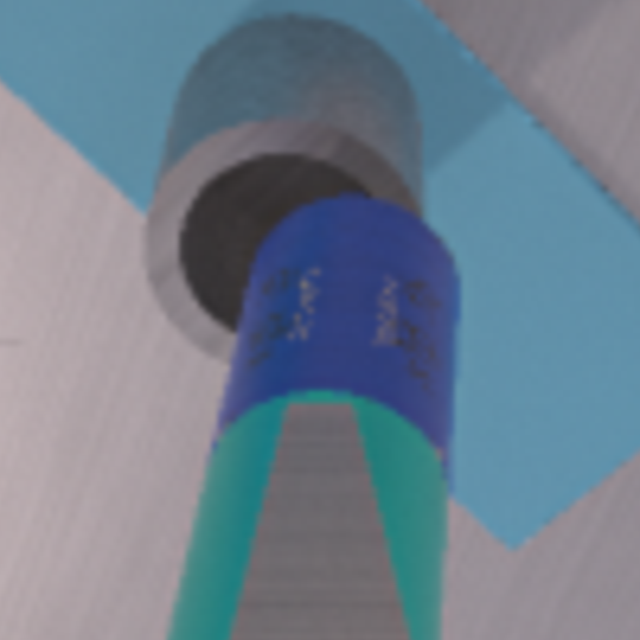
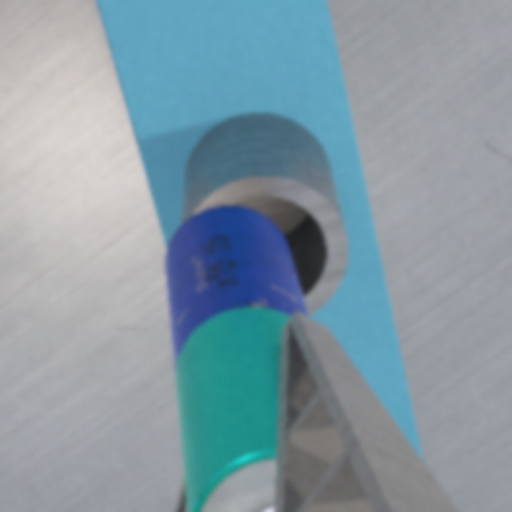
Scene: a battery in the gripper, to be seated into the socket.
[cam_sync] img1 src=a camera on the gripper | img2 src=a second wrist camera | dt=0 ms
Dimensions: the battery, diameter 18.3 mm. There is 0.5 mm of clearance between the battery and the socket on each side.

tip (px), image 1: (355, 289)
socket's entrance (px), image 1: (284, 251)
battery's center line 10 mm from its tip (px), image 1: (347, 345)
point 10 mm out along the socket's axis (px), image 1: (279, 299)
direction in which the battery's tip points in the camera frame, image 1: [0.08, -0.48, 0.88]
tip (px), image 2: (227, 261)
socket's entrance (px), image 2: (264, 254)
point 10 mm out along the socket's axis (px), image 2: (267, 282)
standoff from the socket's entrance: 9 mm
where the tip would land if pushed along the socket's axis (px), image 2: (226, 236)
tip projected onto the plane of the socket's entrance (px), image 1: (356, 247)

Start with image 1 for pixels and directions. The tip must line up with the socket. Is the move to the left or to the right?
left

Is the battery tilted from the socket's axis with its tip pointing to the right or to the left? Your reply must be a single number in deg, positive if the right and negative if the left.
3

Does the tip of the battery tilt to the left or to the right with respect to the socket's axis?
right
